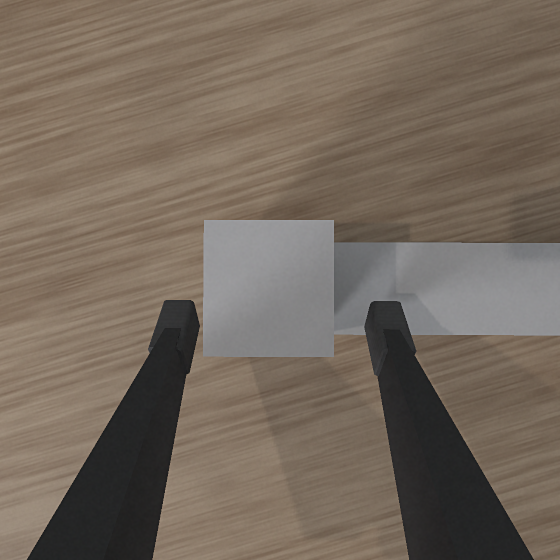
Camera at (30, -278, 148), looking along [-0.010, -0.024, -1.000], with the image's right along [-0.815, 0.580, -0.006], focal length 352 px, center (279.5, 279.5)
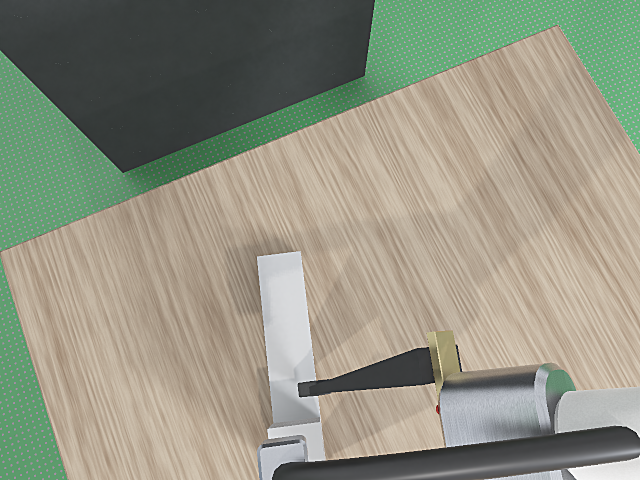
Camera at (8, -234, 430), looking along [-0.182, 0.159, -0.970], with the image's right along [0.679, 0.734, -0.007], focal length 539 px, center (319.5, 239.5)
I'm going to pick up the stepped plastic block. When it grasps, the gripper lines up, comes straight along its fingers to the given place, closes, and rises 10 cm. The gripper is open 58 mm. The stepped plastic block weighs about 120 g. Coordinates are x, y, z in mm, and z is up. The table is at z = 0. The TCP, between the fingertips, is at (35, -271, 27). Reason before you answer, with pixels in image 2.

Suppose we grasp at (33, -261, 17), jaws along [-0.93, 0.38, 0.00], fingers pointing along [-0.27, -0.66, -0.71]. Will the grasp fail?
Open fingertips: (305, 387) and (333, 466)
Their height above the table: 17 mm
Way in: a finger hits the stepped plastic block at (311, 372).
Answer: Yes
